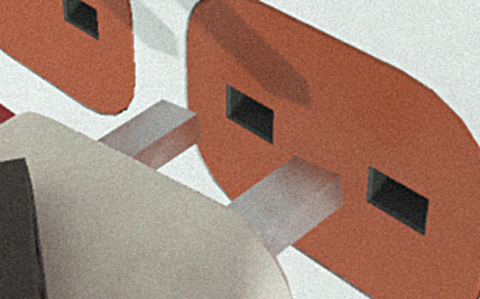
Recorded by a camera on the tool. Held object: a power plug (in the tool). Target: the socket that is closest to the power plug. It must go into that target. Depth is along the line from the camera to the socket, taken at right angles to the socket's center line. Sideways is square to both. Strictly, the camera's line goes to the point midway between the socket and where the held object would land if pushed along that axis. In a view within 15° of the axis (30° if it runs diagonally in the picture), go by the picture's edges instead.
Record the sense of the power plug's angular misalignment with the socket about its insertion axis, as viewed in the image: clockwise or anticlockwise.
anticlockwise
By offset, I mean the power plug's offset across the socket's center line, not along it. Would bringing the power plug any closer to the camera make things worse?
No
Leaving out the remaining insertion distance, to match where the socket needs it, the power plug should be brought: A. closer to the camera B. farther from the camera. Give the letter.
A
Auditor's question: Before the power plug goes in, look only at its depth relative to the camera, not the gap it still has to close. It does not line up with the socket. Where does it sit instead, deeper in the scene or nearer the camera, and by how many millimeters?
Deeper in the scene, 2.0 mm
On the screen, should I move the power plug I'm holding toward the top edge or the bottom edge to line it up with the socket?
bottom
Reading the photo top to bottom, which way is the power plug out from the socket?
Toward the top
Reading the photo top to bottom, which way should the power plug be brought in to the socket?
Toward the bottom
